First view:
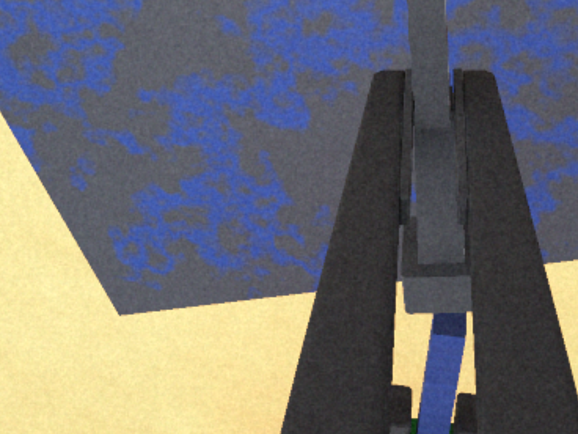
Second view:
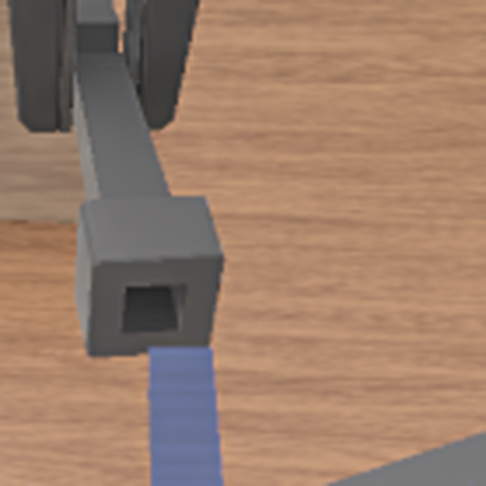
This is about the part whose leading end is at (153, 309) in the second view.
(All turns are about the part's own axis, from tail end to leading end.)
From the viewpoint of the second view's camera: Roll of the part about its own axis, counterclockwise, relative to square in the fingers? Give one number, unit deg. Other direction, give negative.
0
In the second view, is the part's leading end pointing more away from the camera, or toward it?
toward
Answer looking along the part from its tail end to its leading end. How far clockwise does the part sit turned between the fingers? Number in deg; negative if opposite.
0
